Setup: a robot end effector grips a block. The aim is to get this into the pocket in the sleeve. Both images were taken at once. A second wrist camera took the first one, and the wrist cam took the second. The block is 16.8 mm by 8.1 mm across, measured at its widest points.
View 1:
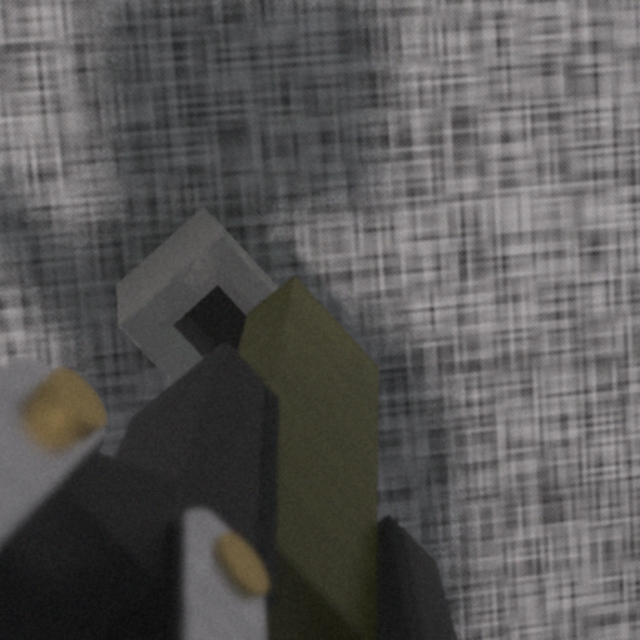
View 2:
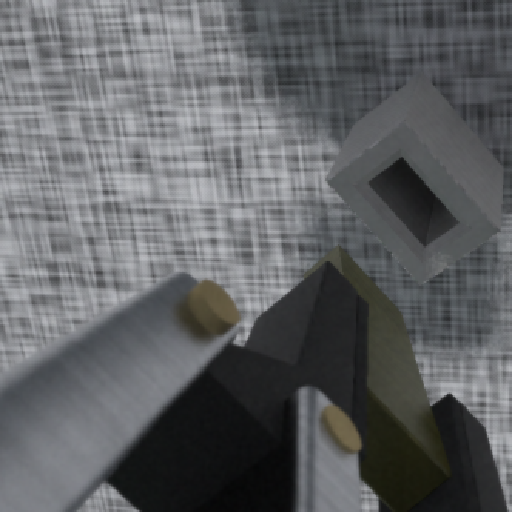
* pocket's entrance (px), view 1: (235, 349)
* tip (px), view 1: (313, 337)
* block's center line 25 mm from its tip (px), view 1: (301, 432)
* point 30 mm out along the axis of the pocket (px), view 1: (261, 407)
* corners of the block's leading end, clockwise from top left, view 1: (248, 310), (295, 273), (378, 364), (332, 399)
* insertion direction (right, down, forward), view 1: [-0.15, -0.13, 0.98]
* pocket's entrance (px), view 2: (412, 206)
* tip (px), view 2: (352, 292)
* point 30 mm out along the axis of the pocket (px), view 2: (392, 282)
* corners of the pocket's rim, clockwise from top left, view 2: (365, 186), (400, 160), (459, 227), (423, 251)
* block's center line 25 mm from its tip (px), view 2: (362, 347)
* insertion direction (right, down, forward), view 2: [0.15, -0.37, 0.91]
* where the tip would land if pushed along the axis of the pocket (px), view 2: (371, 235)
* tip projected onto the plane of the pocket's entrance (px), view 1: (288, 303)
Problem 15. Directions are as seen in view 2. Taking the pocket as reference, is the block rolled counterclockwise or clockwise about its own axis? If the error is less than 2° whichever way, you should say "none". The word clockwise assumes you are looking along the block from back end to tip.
none
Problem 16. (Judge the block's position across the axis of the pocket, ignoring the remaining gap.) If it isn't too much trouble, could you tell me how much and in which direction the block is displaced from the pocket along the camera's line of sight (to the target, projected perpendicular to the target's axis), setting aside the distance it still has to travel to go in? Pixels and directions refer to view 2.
8.6 mm away from the camera
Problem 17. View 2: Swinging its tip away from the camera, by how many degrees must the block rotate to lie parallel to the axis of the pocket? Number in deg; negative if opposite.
-14.6
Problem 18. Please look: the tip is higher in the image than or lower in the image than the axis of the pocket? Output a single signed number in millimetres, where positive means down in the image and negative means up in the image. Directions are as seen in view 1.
-6.9
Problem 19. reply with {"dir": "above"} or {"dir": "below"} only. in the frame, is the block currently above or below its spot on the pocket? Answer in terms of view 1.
{"dir": "above"}
